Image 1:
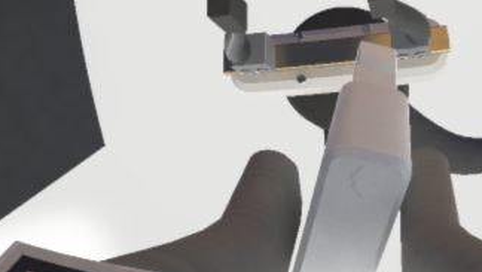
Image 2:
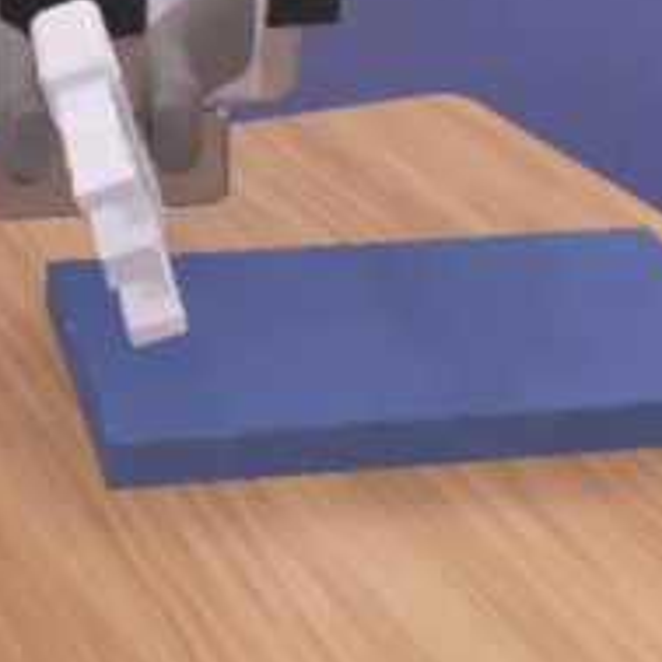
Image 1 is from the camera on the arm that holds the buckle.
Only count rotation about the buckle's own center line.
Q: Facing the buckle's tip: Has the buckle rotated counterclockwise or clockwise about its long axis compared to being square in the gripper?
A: Counterclockwise

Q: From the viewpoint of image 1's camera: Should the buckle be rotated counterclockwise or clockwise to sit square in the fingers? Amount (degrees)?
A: 17° counterclockwise
